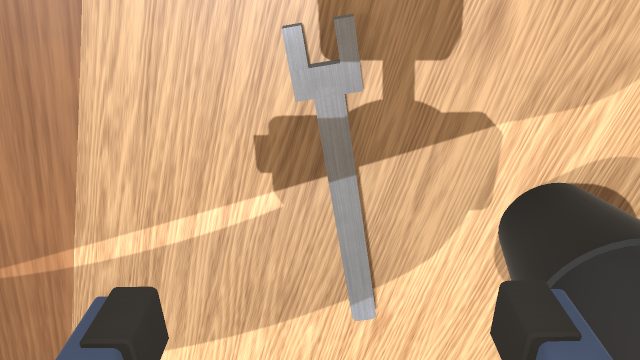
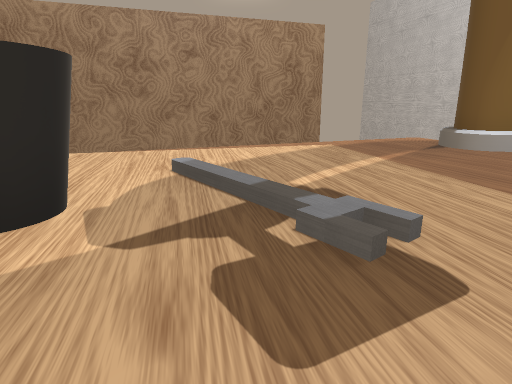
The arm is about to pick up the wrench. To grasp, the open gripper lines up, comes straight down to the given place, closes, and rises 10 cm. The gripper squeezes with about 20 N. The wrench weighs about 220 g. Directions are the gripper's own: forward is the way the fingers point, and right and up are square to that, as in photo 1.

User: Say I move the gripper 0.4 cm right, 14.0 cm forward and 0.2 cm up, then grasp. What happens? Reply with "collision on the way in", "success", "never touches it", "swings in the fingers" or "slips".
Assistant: never touches it

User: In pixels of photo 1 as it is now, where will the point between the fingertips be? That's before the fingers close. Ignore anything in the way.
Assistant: (333, 97)
